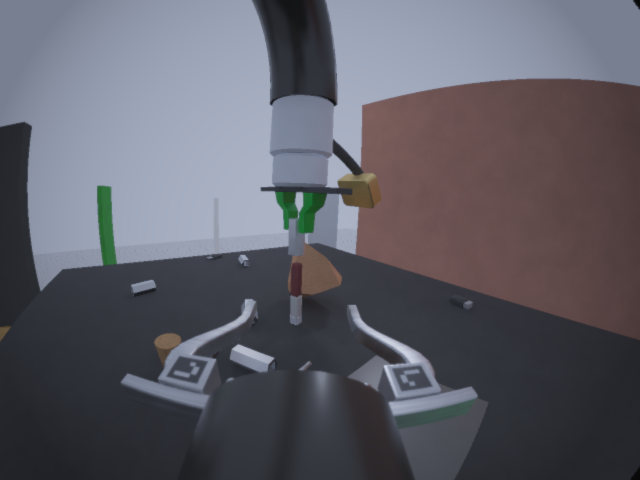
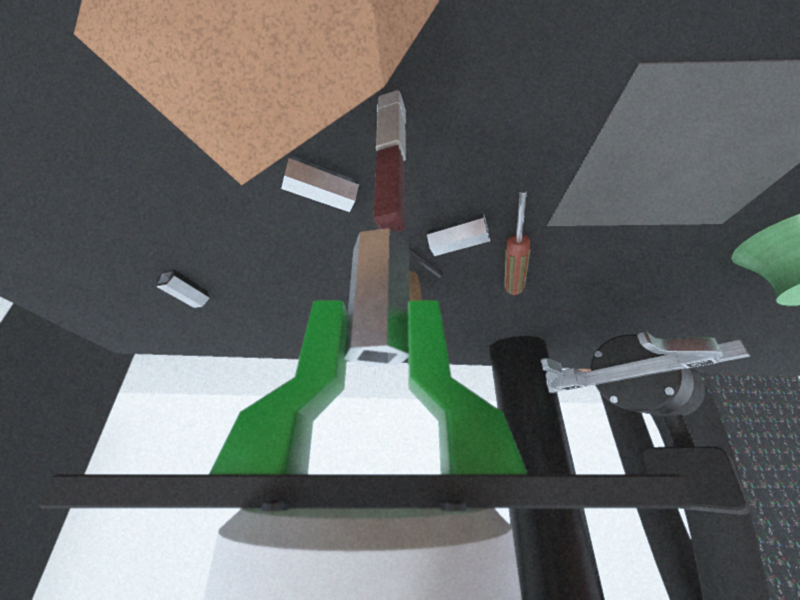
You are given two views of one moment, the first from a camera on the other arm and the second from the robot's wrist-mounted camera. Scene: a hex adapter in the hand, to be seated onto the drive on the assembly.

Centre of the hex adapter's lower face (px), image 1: [296, 254]
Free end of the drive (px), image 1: [296, 263]
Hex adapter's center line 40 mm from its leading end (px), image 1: [297, 219]
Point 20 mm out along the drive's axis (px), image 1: [297, 245]
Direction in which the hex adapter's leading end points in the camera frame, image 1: [-0.04, 0.98, 0.18]
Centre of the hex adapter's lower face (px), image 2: [380, 245]
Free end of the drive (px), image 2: [389, 227]
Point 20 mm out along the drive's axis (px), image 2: [388, 272]
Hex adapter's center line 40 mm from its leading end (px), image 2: [376, 356]
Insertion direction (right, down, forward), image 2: [0.00, -0.88, 0.48]
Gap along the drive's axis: 10 mm
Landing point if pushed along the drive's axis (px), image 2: [381, 224]
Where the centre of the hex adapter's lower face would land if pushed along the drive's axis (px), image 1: [296, 262]
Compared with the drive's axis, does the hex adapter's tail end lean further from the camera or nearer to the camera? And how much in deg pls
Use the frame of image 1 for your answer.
0 degrees
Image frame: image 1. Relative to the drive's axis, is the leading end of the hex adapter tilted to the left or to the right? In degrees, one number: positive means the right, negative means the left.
0
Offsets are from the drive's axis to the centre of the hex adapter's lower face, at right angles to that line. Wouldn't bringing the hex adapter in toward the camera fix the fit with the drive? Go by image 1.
Yes
